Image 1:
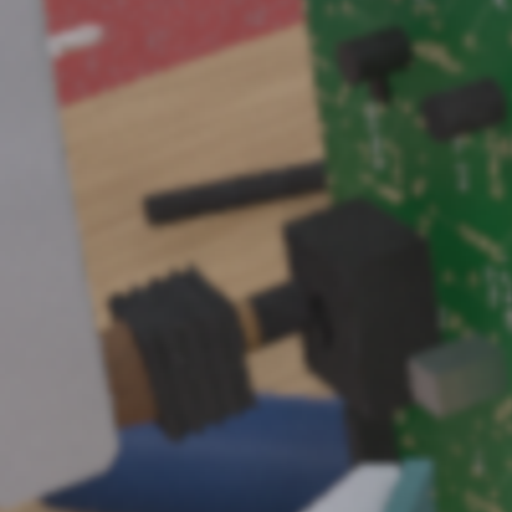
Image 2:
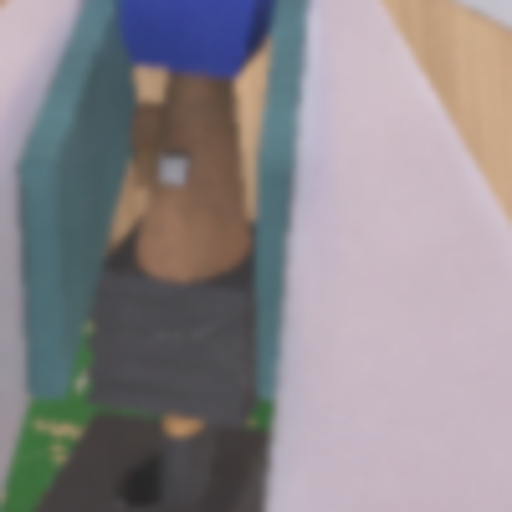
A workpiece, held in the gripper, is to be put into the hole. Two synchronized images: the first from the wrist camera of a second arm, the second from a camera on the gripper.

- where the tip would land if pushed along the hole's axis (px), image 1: [306, 302]
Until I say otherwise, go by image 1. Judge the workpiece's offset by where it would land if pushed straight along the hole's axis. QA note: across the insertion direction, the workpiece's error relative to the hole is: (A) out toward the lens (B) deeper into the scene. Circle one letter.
B
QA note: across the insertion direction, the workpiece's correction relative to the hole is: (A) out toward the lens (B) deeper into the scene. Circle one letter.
A
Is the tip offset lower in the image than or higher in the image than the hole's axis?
higher
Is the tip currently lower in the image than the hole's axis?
no
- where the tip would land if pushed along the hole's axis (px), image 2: [185, 492]
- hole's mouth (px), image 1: [322, 322]
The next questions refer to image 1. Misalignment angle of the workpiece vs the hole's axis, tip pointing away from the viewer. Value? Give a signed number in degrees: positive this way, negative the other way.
-3.6
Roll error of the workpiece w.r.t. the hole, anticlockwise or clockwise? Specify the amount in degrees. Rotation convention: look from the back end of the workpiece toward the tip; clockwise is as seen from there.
0.7° clockwise
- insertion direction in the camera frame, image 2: [0.00, 0.97, 0.25]
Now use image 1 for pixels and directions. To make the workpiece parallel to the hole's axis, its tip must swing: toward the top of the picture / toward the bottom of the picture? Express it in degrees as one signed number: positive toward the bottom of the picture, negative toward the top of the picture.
1.6
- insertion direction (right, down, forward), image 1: [0.80, -0.34, 0.49]
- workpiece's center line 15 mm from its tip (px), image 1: [177, 354]
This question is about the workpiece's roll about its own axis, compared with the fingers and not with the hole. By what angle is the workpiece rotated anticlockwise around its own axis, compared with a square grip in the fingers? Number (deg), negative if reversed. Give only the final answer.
-12.0
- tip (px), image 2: [185, 486]
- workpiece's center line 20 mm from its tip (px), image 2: [194, 245]
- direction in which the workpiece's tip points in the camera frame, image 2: [-0.05, 0.98, 0.21]
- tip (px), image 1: [301, 303]
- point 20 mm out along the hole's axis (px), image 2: [142, 245]
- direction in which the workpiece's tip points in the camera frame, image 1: [0.82, -0.37, 0.44]
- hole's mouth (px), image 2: [149, 479]
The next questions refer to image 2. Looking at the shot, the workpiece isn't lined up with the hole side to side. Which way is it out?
Right
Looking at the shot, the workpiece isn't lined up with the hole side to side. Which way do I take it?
Left
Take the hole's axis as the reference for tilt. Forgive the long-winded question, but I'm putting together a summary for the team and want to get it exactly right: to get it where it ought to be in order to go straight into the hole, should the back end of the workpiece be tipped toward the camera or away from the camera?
Toward
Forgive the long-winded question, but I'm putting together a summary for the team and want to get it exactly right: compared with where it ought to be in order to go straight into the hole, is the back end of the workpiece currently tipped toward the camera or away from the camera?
Away
